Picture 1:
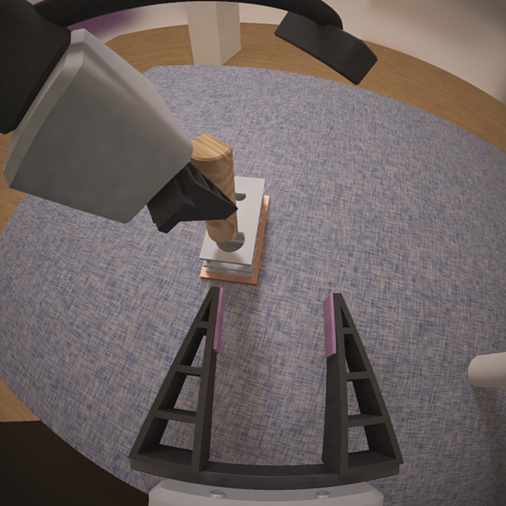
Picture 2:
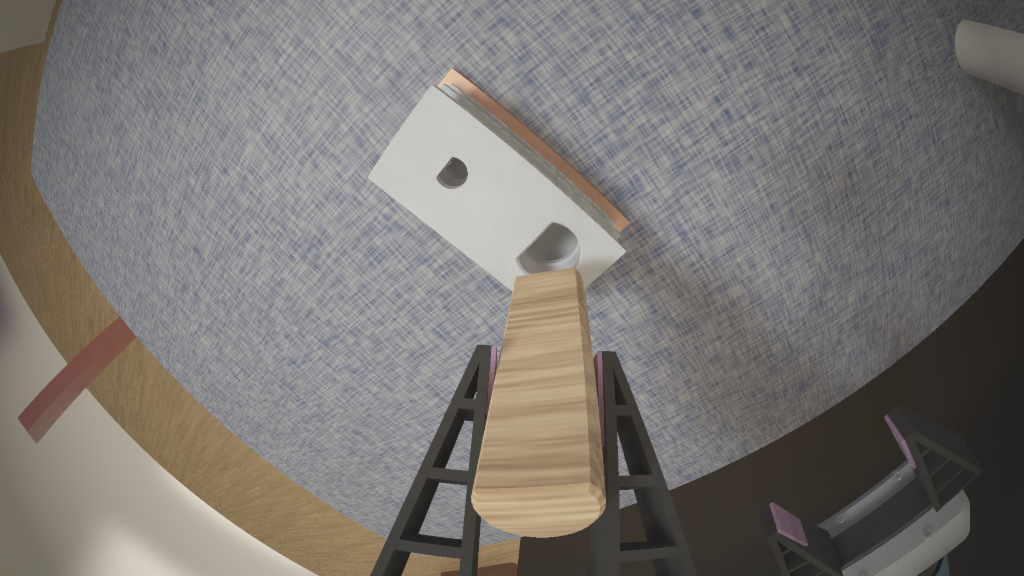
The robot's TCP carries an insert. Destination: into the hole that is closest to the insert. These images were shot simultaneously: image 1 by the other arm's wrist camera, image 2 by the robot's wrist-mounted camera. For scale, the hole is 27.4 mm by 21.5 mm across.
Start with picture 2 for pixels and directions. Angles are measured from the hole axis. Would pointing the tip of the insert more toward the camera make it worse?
No
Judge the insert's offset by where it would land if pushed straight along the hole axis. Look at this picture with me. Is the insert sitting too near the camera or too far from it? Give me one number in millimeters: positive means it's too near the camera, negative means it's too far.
-5.3 mm
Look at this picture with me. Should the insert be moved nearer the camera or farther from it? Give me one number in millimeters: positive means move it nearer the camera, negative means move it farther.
+5.3 mm
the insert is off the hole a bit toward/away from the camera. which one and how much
away, 5.3 mm
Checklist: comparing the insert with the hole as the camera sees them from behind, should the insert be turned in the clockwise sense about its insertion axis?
No
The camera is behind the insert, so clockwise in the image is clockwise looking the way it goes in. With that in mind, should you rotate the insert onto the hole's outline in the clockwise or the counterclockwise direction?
Rotate it in the counterclockwise direction.
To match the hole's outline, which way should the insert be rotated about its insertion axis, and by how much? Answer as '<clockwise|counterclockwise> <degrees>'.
counterclockwise 37
